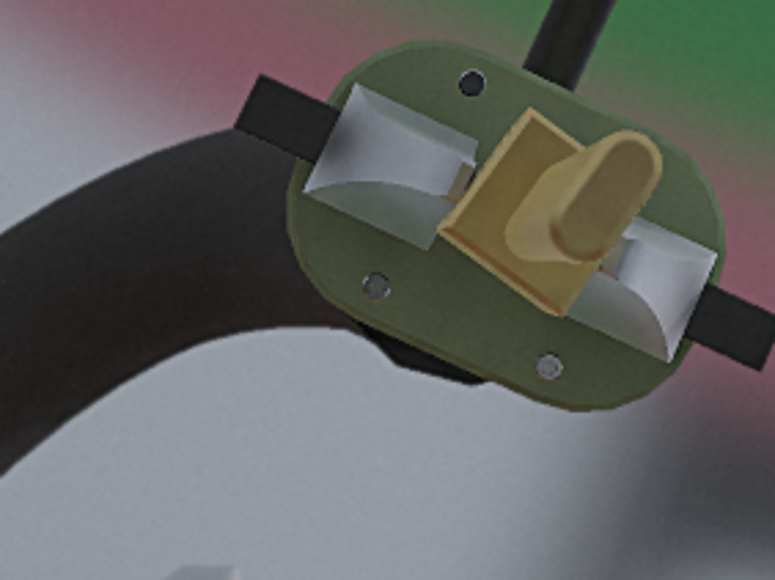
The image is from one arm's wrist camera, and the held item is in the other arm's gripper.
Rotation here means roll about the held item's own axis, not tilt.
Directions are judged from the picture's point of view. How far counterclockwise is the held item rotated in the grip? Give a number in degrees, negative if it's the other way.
-11
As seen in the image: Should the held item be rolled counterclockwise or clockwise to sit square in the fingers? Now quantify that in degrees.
counterclockwise, 11°
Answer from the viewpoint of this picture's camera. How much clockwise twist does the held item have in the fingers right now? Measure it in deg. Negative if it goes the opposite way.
11
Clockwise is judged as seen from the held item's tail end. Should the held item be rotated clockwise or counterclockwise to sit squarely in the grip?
clockwise
